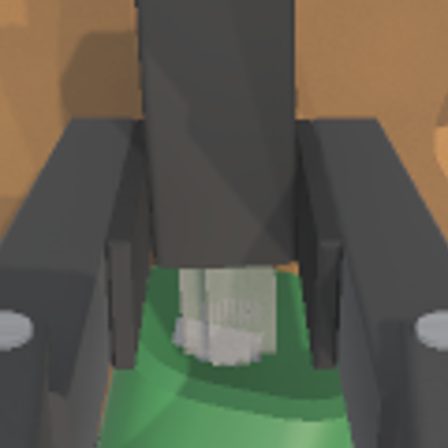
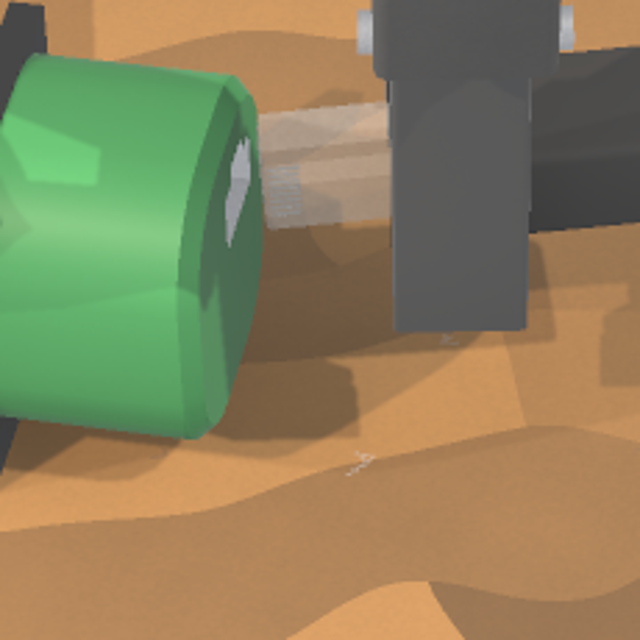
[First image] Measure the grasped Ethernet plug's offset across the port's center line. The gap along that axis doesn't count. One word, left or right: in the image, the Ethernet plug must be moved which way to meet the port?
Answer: left

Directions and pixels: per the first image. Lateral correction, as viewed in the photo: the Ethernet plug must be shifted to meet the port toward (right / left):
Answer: Left

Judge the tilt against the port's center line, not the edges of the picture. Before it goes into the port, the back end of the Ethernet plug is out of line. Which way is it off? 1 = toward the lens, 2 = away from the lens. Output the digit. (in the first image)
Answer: 1

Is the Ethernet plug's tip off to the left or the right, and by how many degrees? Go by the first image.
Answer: The right, 14°

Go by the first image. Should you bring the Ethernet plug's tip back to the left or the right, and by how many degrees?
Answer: The left, 14°

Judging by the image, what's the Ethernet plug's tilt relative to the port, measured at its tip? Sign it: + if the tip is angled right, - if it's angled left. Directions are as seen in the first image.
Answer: 14°

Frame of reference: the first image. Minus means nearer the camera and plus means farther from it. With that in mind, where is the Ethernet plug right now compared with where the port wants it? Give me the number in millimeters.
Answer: -4.3 mm

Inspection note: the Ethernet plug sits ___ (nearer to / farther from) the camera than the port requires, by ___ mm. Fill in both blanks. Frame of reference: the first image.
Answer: Nearer to, 4.3 mm
